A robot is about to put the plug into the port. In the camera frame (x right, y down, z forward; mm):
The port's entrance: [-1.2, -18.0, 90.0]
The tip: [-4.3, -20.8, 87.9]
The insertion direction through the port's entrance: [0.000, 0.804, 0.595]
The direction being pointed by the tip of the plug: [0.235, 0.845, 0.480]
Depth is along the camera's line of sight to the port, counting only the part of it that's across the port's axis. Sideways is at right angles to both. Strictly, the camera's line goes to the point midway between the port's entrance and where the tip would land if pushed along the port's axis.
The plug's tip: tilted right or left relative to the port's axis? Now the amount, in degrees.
13° right

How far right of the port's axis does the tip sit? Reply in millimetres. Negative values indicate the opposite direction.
-3.1

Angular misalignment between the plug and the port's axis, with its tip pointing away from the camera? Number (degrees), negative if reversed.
-7
